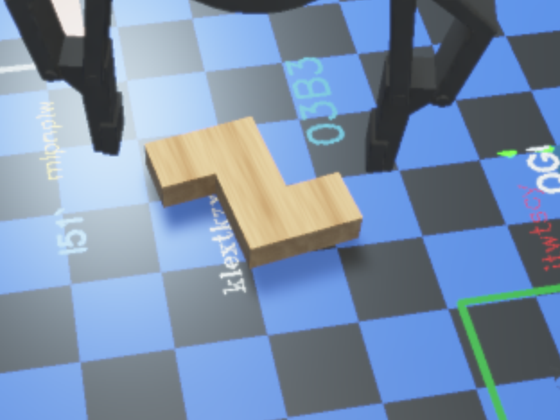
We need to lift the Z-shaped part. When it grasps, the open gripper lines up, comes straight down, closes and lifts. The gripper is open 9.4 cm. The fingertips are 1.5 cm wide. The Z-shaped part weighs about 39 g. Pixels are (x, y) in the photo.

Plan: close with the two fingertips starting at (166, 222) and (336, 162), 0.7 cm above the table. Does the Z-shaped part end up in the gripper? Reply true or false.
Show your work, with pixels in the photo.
Way in: clear.
The fingers overlap it by 0.9 cm from their tips.
Width at the pads: 3.0 cm
Once gripped, the pads press on it head-on.
Weight: about 39 g
Center of mass: (250, 190), 0.2 cm horizontally from the middle of where it's gripped
The pads can hold that.
Answer: true
